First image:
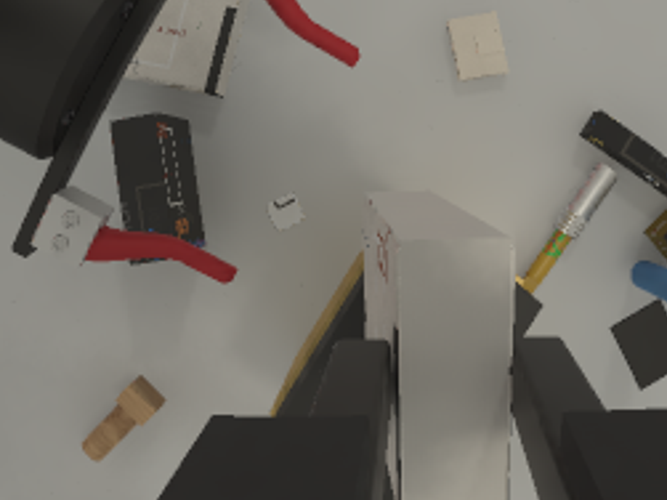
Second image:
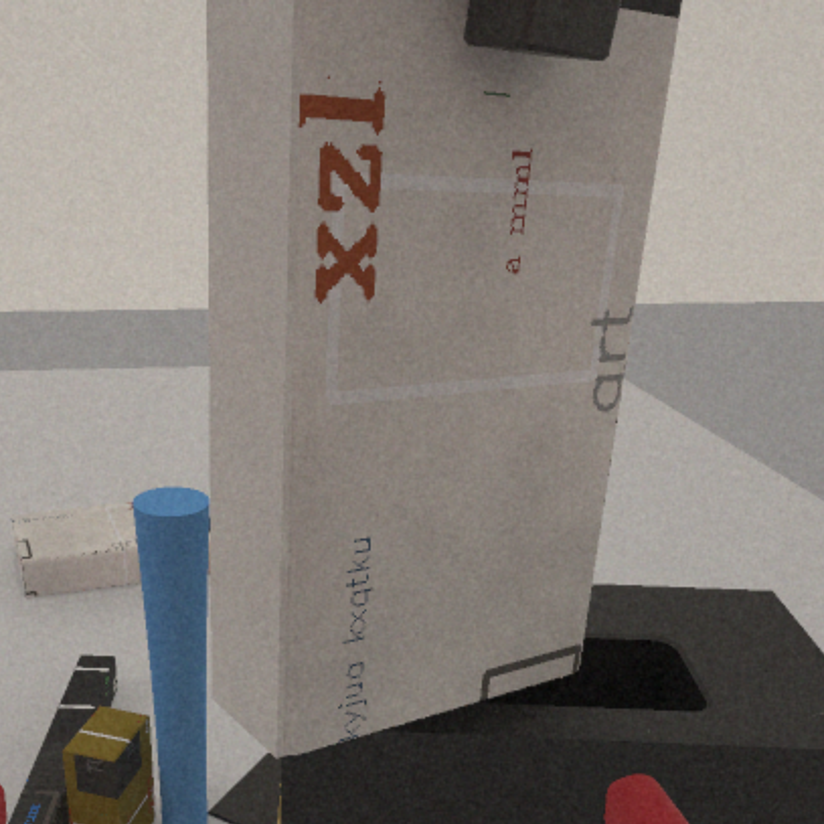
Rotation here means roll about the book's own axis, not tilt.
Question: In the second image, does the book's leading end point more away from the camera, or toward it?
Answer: Away
